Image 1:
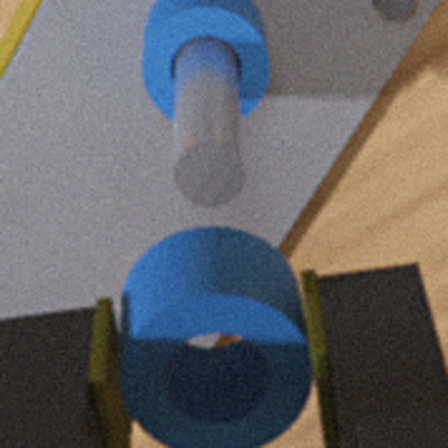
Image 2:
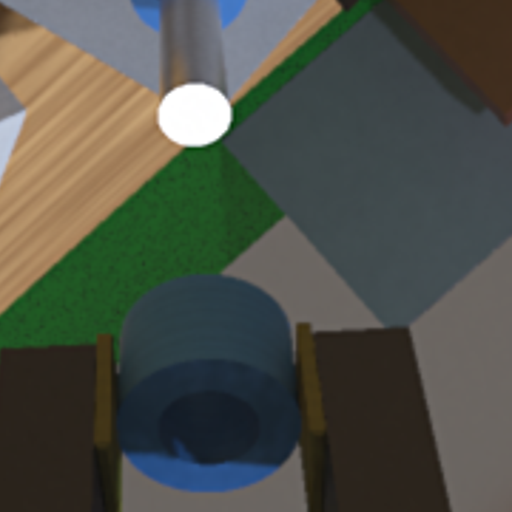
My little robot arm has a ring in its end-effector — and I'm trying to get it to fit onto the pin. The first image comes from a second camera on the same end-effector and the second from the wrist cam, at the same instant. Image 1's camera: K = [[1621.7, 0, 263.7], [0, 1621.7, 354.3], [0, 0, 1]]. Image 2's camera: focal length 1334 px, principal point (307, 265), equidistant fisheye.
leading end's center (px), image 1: (211, 304)
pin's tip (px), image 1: (209, 174)
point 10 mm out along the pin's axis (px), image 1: (211, 213)
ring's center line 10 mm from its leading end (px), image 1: (216, 364)
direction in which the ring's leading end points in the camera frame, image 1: [-0.07, -0.54, 0.84]
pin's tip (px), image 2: (194, 115)
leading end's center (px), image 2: (206, 340)
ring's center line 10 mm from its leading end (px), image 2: (208, 411)
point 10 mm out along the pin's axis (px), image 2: (197, 164)
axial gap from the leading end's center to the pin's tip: 36 mm
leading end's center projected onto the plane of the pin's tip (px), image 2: (195, 136)
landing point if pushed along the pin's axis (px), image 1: (206, 150)
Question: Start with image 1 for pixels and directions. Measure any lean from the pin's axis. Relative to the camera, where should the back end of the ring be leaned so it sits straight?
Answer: Toward the camera
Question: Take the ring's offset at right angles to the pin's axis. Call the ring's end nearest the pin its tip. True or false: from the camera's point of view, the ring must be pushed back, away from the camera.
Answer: True
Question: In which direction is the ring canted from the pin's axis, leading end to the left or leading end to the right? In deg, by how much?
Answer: 1° left
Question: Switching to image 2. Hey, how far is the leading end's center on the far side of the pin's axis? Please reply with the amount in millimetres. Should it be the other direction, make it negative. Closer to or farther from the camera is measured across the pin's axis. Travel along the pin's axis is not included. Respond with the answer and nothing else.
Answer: 3
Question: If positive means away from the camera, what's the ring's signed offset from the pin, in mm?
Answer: +3 mm
